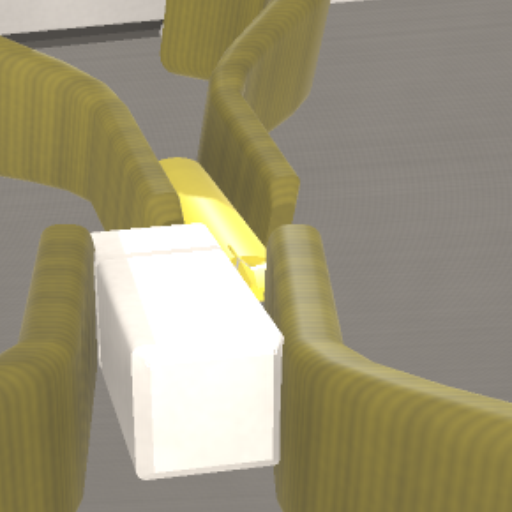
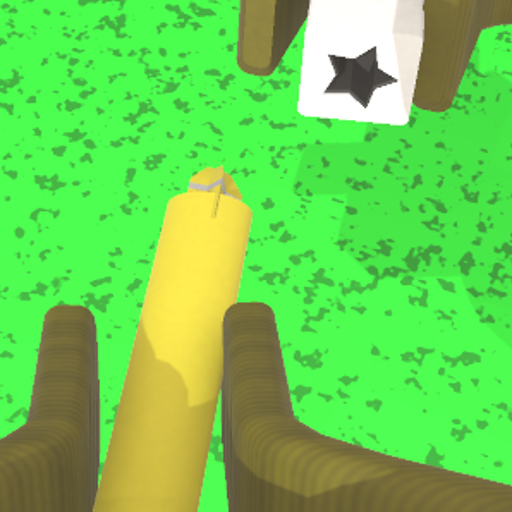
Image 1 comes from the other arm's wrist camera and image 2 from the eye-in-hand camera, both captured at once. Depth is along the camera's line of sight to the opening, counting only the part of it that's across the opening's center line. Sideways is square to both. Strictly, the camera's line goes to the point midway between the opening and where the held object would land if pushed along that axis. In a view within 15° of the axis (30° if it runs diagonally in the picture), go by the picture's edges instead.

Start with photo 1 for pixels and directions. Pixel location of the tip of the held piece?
[255, 295]

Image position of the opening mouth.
[148, 284]

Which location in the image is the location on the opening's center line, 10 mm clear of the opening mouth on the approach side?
[129, 244]

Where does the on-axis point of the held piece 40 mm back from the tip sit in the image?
[174, 175]

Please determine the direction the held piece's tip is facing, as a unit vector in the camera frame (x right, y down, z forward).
[0.16, 0.38, -0.91]

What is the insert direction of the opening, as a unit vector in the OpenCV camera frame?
[0.17, 0.37, -0.91]

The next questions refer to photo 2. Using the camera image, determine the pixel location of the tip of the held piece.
[217, 174]

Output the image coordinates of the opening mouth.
[358, 77]

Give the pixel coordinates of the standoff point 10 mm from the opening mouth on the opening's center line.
[349, 153]

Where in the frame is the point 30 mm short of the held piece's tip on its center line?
[158, 451]

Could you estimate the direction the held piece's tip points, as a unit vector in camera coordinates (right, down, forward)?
[0.17, -0.79, 0.59]

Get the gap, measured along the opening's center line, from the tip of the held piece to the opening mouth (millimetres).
8.4 mm

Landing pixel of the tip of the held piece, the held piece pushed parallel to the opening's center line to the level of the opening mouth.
[230, 112]

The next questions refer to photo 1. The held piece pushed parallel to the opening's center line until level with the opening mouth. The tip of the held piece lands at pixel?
[280, 330]

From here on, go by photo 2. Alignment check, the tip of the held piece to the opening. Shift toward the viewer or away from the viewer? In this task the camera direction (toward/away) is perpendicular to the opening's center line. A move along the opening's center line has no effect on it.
Toward

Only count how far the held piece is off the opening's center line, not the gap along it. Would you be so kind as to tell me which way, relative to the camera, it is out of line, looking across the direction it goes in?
Away from the camera

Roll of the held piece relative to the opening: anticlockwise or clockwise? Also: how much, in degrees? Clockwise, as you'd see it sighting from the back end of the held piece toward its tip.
0°

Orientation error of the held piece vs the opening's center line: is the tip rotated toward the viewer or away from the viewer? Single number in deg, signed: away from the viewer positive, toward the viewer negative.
0

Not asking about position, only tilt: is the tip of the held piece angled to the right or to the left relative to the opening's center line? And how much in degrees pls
0°

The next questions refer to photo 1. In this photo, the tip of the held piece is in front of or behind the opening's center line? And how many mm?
Behind, 9.8 mm

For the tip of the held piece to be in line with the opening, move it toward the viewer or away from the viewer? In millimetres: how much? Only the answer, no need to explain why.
Toward, 9.8 mm

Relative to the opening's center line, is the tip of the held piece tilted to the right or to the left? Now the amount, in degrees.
0°
